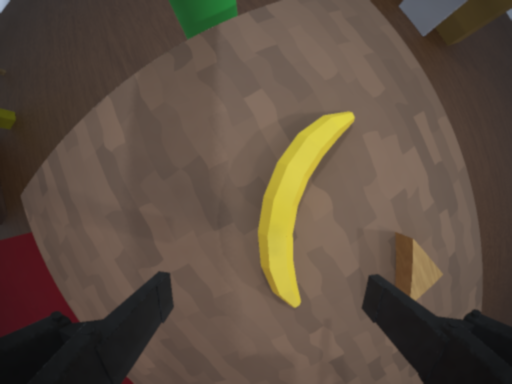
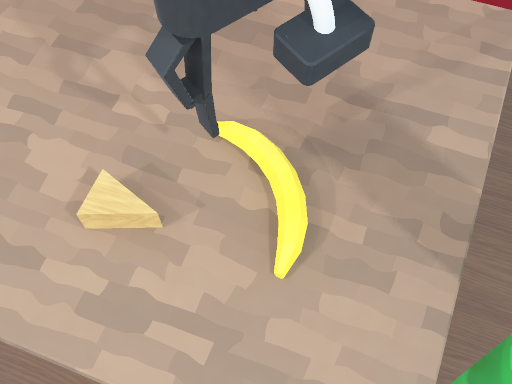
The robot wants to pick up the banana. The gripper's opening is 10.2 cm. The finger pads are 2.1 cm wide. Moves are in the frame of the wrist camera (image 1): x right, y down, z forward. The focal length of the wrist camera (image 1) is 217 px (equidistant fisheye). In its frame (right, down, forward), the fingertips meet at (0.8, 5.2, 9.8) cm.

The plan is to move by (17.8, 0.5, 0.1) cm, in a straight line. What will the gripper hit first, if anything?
Nothing

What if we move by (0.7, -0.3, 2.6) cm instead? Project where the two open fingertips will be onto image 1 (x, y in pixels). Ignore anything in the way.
(197, 269) and (357, 270)

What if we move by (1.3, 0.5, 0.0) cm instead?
(197, 301) and (382, 296)

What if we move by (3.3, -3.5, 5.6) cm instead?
(241, 214) and (371, 216)

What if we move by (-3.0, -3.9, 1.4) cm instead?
(131, 211) and (310, 220)

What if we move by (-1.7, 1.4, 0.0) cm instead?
(147, 308) and (332, 317)

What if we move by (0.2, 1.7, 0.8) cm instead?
(183, 311) and (357, 311)

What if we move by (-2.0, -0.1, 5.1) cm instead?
(172, 257) and (309, 264)
